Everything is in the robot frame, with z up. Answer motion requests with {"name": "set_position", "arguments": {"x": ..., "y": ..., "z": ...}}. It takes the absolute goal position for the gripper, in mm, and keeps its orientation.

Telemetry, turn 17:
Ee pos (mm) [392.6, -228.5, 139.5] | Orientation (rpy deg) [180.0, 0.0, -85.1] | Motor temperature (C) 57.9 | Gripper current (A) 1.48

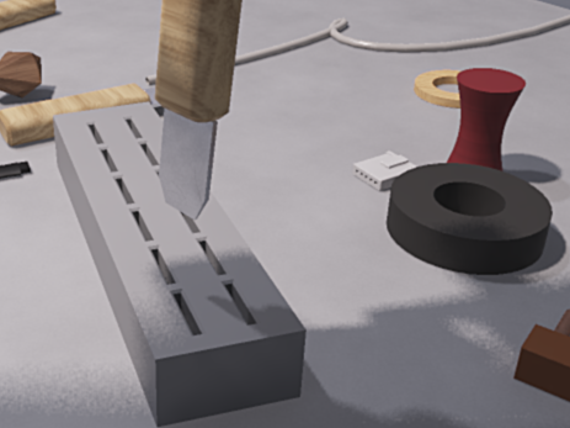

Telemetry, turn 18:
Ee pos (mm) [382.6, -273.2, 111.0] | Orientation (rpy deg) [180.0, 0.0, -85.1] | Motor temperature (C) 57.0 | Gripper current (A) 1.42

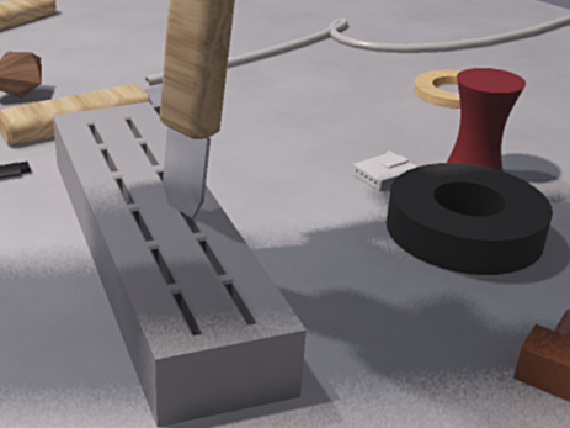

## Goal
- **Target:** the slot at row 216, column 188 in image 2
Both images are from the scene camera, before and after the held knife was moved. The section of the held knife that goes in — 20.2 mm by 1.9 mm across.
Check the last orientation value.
[180.0, 0.0, -85.1]
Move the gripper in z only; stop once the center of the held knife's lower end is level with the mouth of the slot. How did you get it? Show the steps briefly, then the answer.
Now at [382.6, -273.2, 111.0]
Move by [0.0, 0.0, -0.2]
x: 382.6 + 0.0 = 382.6
y: -273.2 + 0.0 = -273.2
z: 111.0 - 0.2 = 110.8
=> {"name": "set_position", "arguments": {"x": 382.6, "y": -273.2, "z": 110.8}}
